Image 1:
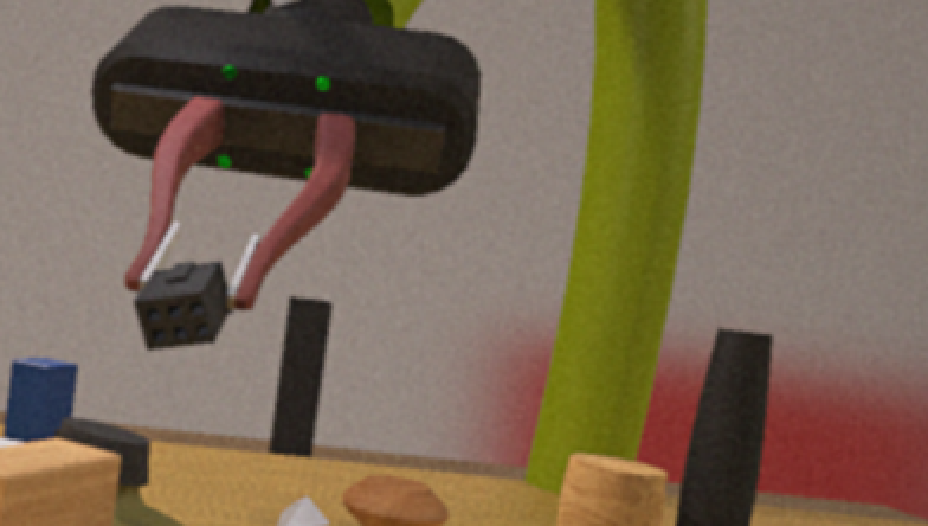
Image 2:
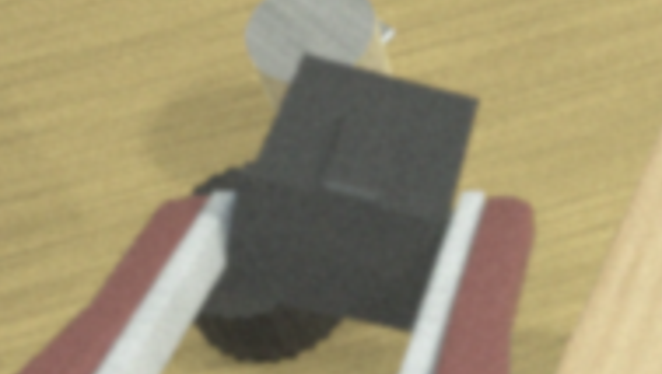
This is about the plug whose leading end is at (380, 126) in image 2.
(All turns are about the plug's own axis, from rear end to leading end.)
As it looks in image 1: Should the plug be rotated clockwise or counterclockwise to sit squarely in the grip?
Clockwise
